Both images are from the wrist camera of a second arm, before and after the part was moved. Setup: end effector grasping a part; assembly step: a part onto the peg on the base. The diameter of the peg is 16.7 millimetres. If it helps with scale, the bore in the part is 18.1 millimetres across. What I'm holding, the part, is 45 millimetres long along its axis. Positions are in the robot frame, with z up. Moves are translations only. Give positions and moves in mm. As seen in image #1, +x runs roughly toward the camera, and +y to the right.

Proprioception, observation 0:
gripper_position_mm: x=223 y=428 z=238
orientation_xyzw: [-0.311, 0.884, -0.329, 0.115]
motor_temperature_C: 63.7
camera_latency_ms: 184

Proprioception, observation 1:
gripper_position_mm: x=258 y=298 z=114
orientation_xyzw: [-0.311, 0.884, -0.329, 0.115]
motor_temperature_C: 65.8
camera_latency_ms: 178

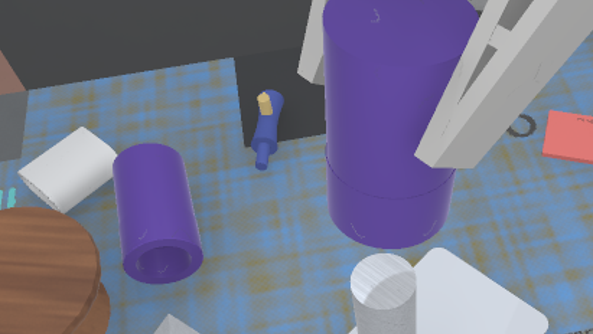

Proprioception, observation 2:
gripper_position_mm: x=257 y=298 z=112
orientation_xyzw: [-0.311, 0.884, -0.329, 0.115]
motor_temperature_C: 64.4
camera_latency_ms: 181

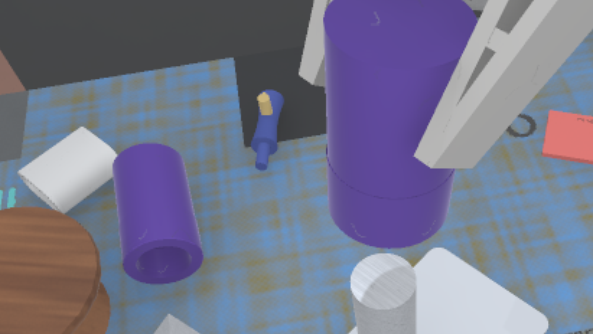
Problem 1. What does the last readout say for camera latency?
181 ms

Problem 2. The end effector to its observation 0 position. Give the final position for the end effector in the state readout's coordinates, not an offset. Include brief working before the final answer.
Now at x=257 y=298 z=112
Move by x=-34 y=130 z=126
x: 257 - 34 = 223
y: 298 + 130 = 428
z: 112 + 126 = 238
=> x=223 y=428 z=238

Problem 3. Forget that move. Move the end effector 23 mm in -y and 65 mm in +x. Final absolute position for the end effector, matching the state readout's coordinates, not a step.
x=322 y=275 z=112
